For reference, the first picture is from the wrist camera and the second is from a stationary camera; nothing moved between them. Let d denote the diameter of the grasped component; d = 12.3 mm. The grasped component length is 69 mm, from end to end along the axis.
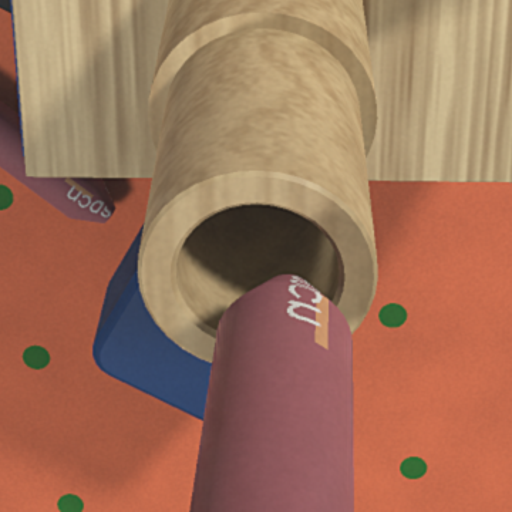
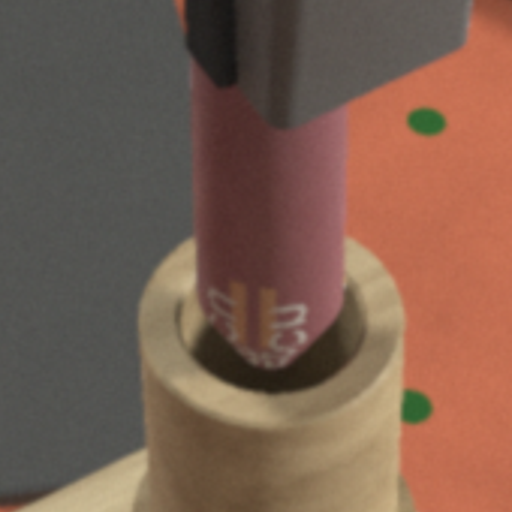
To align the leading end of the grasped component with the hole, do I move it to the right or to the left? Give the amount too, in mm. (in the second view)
Right, 0.1 mm
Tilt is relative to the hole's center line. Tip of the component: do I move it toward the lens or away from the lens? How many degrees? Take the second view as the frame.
Away from the lens, 3°
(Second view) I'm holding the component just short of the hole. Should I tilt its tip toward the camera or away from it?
Away from the camera.
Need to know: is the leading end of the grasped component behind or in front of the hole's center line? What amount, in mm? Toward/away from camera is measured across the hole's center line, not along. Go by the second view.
In front, 3.4 mm
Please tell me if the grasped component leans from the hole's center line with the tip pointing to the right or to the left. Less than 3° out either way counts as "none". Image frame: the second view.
none
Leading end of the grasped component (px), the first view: (287, 295)
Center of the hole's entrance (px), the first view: (257, 277)
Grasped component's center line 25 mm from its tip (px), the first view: (274, 479)
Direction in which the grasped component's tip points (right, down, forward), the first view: [0.08, -0.36, 0.93]
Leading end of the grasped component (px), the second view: (270, 347)
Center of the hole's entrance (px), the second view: (271, 316)
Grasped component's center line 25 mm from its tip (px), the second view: (269, 144)
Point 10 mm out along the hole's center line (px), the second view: (270, 244)
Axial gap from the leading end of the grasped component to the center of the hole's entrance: 0.3 mm
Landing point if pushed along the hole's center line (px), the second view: (270, 349)
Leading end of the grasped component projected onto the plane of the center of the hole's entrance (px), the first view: (287, 293)
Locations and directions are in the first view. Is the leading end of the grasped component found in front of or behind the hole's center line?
Behind
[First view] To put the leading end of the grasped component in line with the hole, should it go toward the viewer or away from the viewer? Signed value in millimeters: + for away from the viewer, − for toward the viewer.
-1.9
